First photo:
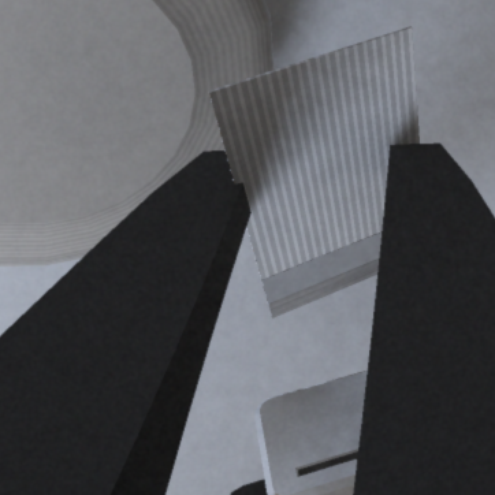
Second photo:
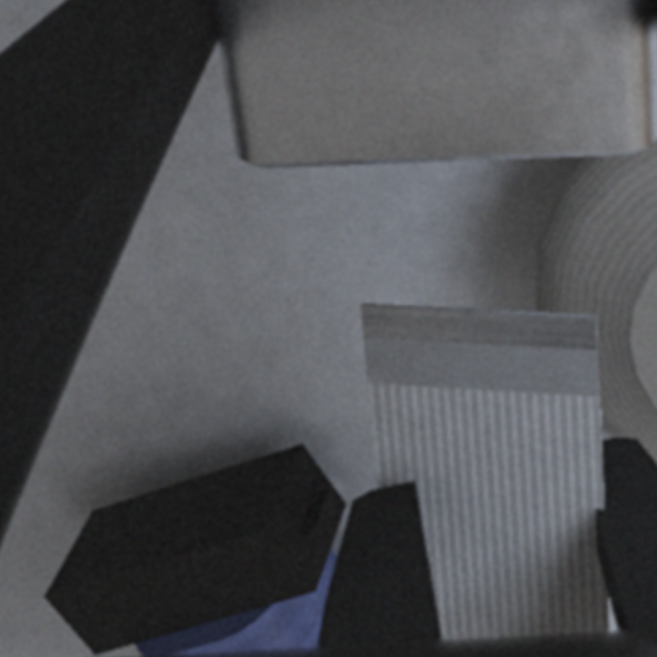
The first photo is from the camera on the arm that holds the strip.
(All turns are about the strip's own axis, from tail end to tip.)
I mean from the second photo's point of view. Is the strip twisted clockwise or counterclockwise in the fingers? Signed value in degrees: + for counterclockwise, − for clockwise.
-25.6
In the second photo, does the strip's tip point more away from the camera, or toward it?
Toward
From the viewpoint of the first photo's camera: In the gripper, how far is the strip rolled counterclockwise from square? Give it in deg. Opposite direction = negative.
25.6
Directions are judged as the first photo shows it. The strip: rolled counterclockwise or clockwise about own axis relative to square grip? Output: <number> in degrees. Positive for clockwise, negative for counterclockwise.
-25.6
